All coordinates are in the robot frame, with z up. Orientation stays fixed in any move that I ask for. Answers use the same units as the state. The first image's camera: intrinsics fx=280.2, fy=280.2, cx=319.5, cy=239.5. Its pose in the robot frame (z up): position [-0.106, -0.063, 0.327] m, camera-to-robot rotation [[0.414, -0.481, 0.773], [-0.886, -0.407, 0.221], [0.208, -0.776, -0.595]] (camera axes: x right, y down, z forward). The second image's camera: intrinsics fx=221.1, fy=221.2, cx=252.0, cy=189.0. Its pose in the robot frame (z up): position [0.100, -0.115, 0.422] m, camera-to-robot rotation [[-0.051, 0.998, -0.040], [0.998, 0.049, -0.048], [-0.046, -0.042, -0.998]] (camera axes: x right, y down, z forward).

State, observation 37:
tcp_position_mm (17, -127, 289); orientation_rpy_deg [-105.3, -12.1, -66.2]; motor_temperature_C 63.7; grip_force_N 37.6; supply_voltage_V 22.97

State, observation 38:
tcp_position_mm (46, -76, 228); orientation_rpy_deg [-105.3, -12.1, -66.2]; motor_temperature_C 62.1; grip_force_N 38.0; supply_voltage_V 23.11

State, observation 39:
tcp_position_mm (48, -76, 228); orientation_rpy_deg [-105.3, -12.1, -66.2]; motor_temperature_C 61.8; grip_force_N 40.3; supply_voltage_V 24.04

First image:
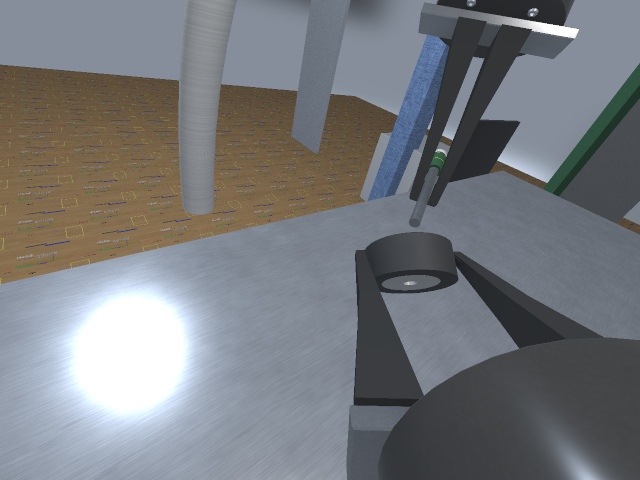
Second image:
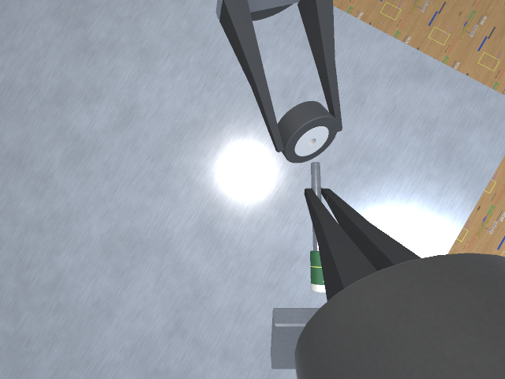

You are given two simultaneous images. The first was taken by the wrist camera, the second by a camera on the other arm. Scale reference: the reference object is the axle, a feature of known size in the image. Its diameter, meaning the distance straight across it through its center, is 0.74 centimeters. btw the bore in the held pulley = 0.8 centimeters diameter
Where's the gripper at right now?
(48, -76, 228)
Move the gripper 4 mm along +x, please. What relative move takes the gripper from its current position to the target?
(4, 0, 0)
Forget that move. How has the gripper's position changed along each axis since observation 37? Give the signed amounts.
(31, 51, -61)
